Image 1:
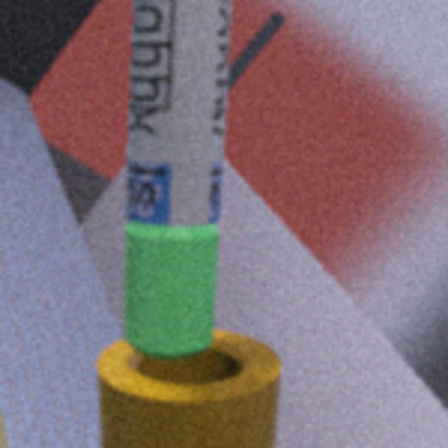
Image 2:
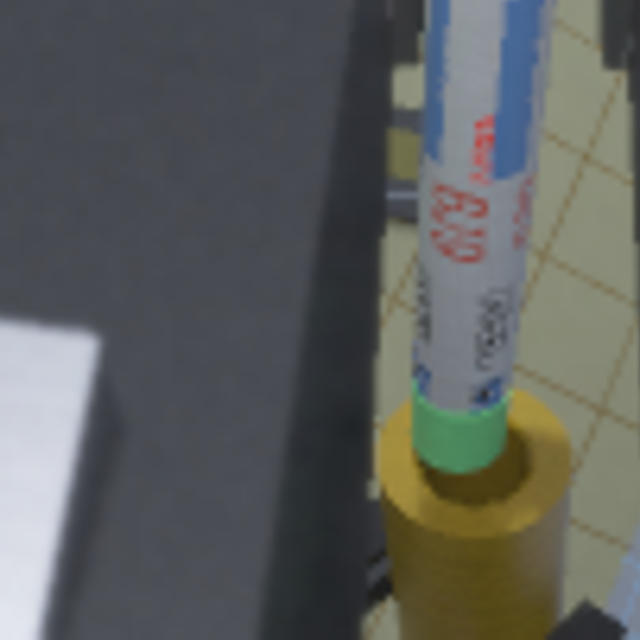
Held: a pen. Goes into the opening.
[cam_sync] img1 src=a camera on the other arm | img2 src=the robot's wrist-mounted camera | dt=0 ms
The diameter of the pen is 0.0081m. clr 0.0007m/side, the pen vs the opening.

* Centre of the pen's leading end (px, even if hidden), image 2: (457, 439)
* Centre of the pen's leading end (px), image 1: (168, 348)
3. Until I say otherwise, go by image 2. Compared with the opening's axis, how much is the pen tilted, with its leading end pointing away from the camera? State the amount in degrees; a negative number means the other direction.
0
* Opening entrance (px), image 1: (189, 360)
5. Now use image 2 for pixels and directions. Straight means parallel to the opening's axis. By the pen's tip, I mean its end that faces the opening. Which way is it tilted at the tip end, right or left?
left
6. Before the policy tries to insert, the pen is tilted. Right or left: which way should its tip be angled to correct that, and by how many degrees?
Right, 3 degrees
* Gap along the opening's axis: 1 mm
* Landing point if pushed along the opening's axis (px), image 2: (457, 445)
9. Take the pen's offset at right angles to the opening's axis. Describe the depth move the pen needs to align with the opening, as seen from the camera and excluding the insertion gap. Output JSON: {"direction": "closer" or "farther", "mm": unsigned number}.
{"direction": "closer", "mm": 1}
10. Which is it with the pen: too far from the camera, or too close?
Too far from the camera, 1 mm.
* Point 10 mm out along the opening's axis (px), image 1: (189, 253)
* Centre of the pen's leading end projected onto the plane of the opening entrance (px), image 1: (168, 360)
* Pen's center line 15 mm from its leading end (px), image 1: (174, 181)
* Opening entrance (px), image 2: (474, 457)
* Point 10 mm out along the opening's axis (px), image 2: (472, 404)
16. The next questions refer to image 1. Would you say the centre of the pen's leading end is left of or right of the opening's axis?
Left
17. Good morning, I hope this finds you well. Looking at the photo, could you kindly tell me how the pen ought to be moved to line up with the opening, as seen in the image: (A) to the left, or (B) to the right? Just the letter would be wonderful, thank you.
B
